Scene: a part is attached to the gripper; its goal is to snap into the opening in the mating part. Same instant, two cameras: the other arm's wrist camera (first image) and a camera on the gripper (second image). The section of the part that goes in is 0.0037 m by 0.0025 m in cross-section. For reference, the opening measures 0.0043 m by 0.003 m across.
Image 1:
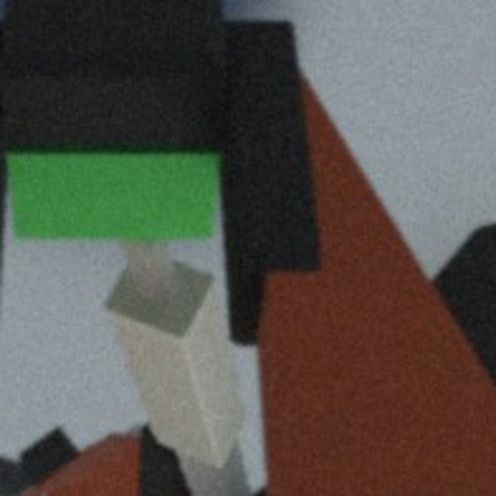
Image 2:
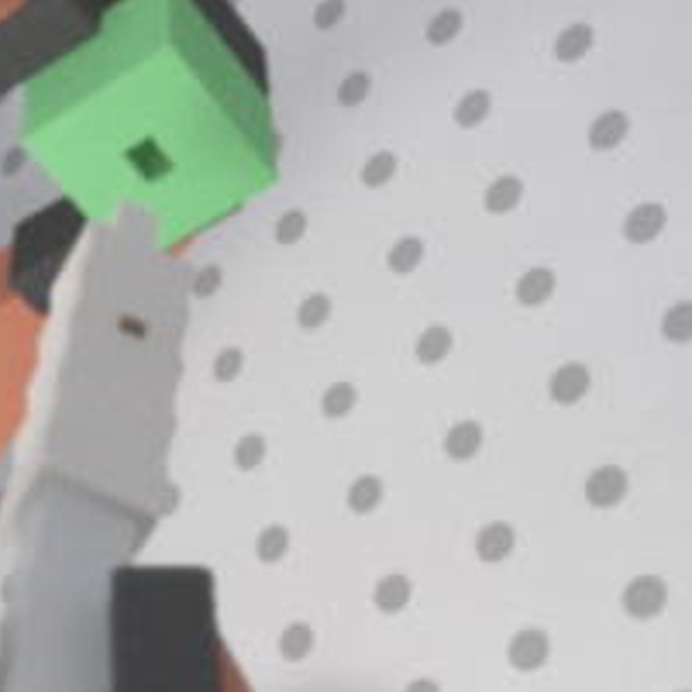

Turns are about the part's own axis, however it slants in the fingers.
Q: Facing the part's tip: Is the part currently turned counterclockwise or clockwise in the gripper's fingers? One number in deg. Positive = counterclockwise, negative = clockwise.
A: 25
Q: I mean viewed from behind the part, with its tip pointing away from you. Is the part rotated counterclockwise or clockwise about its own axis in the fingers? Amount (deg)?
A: Clockwise, 25°
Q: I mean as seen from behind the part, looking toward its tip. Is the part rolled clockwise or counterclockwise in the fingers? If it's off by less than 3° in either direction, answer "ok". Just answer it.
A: Clockwise
